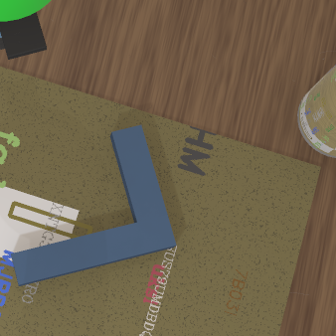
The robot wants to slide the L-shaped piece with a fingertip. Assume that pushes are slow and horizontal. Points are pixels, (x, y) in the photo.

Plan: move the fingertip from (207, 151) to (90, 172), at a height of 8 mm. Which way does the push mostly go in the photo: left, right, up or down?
left

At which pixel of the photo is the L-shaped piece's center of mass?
(110, 221)

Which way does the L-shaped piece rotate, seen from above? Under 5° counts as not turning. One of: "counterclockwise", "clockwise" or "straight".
counterclockwise
